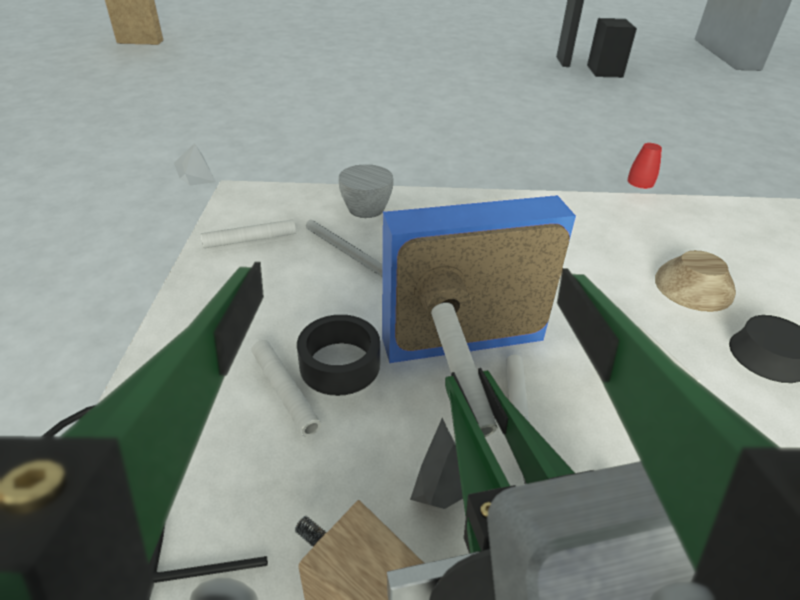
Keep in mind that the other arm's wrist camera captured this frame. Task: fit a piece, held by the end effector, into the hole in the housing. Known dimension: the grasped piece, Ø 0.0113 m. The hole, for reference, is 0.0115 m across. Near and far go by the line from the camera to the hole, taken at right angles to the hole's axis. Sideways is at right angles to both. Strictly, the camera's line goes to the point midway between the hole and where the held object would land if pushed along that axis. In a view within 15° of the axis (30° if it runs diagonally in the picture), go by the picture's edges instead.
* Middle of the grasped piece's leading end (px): [442, 310]
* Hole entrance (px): [449, 307]
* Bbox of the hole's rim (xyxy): [438, 298, 460, 316]
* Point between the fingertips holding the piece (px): [465, 377]
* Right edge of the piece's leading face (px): [453, 306]
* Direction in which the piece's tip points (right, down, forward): [-0.22, -0.74, 0.63]
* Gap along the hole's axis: 1.2 mm
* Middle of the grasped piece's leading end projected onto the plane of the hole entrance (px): [441, 308]
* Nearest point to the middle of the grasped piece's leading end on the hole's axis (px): [449, 309]
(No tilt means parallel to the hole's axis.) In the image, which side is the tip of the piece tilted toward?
Right
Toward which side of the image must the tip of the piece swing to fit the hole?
Left
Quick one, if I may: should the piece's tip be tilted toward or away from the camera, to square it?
Away
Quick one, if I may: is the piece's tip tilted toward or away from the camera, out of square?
Toward
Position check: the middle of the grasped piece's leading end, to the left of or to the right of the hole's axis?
Left
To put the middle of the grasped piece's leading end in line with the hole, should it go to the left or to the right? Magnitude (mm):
3.6 mm right
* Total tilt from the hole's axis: 9 degrees
